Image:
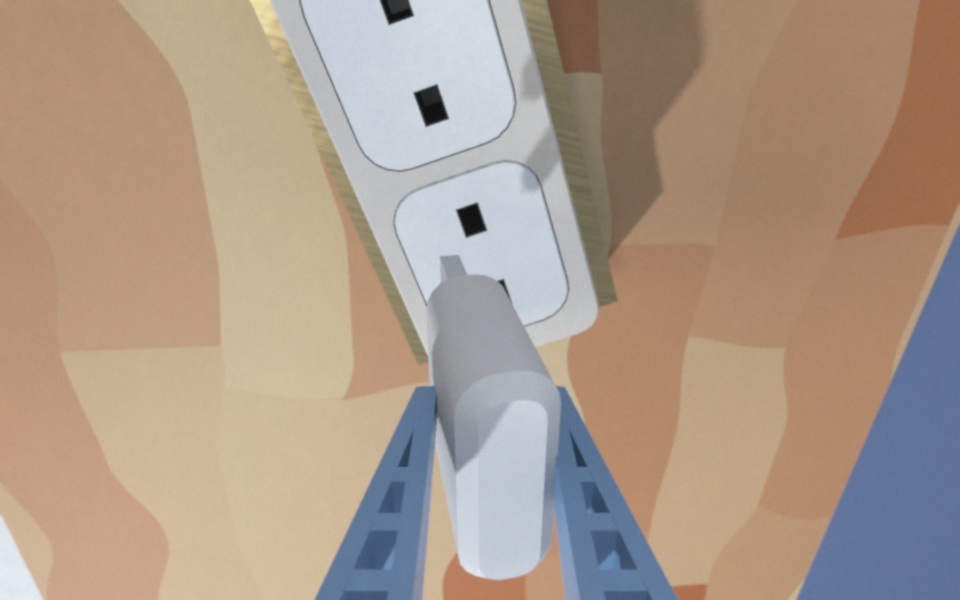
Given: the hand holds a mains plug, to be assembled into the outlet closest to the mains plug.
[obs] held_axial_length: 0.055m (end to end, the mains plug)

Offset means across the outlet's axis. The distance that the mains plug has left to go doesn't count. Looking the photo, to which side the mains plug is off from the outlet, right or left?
Left

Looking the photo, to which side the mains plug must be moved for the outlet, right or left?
Right

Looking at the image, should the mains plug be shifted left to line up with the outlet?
No

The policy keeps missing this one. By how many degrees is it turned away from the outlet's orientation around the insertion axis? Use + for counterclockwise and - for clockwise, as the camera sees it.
-18°

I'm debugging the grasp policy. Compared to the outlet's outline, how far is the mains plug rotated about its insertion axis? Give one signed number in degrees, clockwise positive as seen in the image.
18°

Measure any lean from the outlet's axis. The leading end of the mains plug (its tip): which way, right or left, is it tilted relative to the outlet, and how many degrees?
Left, 6°

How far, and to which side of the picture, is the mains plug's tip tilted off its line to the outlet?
6° to the left

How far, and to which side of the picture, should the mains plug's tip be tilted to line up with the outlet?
6° to the right

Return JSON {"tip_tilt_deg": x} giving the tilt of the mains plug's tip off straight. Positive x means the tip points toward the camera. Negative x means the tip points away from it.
{"tip_tilt_deg": -2}
